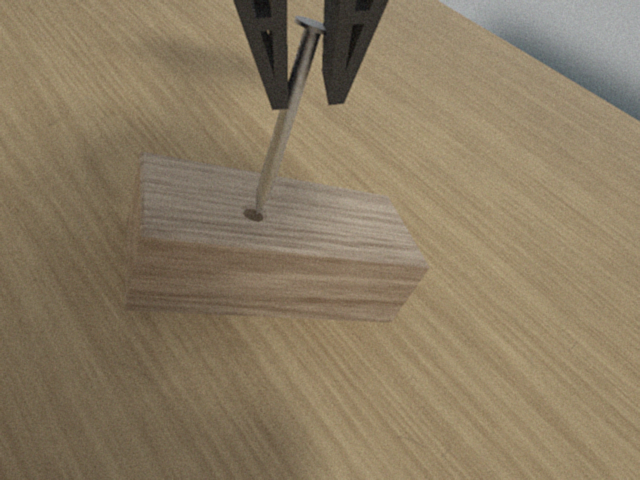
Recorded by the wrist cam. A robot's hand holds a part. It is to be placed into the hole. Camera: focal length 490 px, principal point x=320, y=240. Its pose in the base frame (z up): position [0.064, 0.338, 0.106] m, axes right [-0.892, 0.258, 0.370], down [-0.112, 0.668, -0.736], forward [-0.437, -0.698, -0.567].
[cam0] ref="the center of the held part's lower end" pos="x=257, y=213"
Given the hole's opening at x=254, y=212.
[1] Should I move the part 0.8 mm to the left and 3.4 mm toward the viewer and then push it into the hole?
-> Not yet. That move goes the wrong way. Swing the part's tail end 3.6° to the right and 4.3° toward the viewer, pivoting on its lower end. Move the part 0.8 mm to the left and 3.4 mm away from the viewer. Then push it straight in.
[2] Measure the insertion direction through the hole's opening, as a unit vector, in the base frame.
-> [0.00, 0.00, -1.00]
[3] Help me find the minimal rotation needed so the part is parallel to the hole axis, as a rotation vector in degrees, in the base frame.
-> [-5, -2, 0]
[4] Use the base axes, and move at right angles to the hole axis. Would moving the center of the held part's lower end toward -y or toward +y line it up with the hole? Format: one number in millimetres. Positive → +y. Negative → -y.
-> -3.4
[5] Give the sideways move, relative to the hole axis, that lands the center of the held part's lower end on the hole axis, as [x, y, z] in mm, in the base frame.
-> [-0.6, -3.4, 0.0]
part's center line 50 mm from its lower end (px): x=314, y=23
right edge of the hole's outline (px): x=264, y=216
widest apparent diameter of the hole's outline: 21 px
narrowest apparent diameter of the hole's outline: 12 px
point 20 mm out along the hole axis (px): x=277, y=152
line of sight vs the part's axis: 59.7°
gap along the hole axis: 2.6 mm
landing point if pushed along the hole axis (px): x=254, y=220
